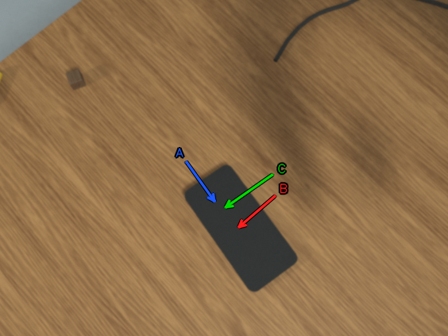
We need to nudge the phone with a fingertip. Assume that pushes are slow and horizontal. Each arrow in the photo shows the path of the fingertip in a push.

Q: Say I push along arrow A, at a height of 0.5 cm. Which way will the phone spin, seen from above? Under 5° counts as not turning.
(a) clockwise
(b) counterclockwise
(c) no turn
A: c
